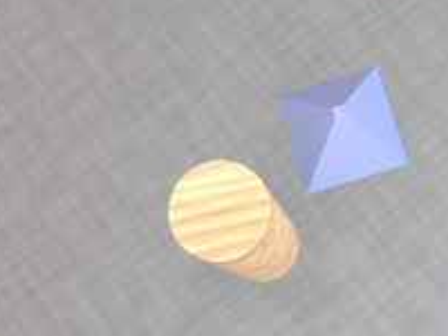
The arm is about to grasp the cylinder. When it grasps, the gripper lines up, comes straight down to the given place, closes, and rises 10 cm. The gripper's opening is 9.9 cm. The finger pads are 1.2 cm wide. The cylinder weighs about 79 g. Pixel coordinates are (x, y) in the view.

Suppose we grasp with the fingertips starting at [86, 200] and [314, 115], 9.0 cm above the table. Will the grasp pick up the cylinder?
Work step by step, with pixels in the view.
Way in: clear.
Between the pads: nothing. They close 0.4 cm to the side of it.
Answer: No.
